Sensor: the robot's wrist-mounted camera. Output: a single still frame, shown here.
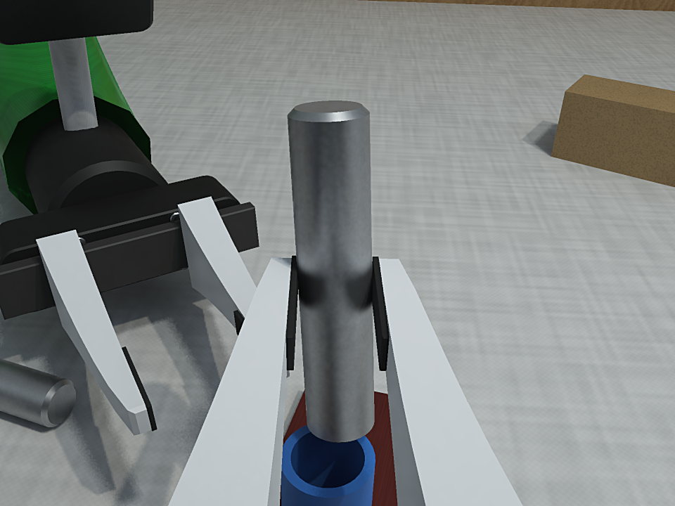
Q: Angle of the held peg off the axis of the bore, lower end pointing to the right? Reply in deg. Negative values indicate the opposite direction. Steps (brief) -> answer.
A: Lower end at (340, 424)
50 mm back along its center line: (332, 223)
If it were straight, that would be at (347, 242)
The difference has a component of 15.6 px to the left
At about 5.06 px/mm, that's 15.6 / 5.06 = 3.1 mm
Its upper end leans asin(3.1 / 50) = 4° that way, so its lower end points to the right
Answer: +4
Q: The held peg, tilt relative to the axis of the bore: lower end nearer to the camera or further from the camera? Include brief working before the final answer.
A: Lower end at (340, 424)
50 mm back along its center line: (332, 223)
If it were straight, that would be at (347, 242)
The difference has a component of 21.6 px further from the camera
At about 2.58 px/mm, that's 21.6 / 2.58 = 8.4 mm
Its upper end leans asin(8.4 / 50) = 10° that way, so its lower end points nearer to the camera
Answer: Nearer
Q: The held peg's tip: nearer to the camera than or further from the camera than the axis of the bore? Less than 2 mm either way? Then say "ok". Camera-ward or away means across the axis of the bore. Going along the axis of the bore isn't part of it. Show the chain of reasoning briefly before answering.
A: Lower end at (340, 424), bore at (327, 457)
Gap along the axis ≈ 4.5 mm
Pushed straight in, it lands at (340, 438)
Its miss has a component of 19.3 px further from the camera
Scale that way ≈ 3.38 px/mm
Offset = 19.3 / 3.38 = 5.7 mm
Answer: Further
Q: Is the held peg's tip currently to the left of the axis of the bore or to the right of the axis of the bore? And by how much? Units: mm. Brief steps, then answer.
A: Lower end at (340, 424), bore at (327, 457)
Gap along the axis ≈ 4.5 mm
Pushed straight in, it lands at (340, 438)
Its miss has a component of 11.8 px to the right
Scale that way ≈ 4.29 px/mm
Offset = 11.8 / 4.29 = 2.8 mm
Answer: 2.8 mm right
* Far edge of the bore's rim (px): (329, 428)
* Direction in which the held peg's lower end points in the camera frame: [0.03, 0.92, 0.39]
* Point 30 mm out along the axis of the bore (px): (330, 358)
